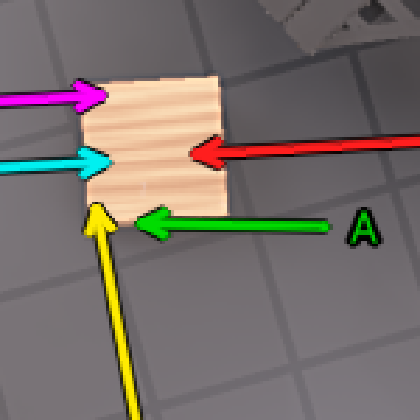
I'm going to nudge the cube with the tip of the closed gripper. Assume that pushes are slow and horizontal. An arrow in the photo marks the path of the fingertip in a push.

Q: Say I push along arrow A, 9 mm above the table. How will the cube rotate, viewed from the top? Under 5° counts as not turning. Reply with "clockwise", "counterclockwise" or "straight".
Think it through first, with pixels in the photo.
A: The push goes from [325, 226] to [142, 223].
In the photo, it goes mostly left.
The center of mass is at [150, 156].
The push's line passes below the center of mass.
Pushing left, below the center of mass, turns it clockwise.
Answer: clockwise
